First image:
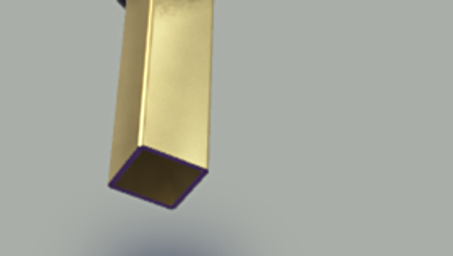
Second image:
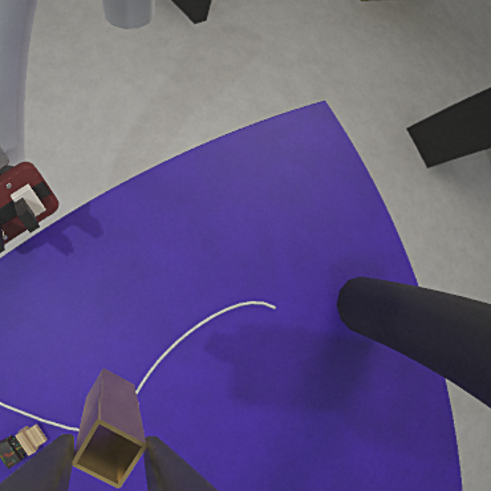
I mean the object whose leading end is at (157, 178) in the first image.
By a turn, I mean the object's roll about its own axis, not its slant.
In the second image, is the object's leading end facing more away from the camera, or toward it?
away

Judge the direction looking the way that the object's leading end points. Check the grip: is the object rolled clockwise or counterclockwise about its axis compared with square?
clockwise
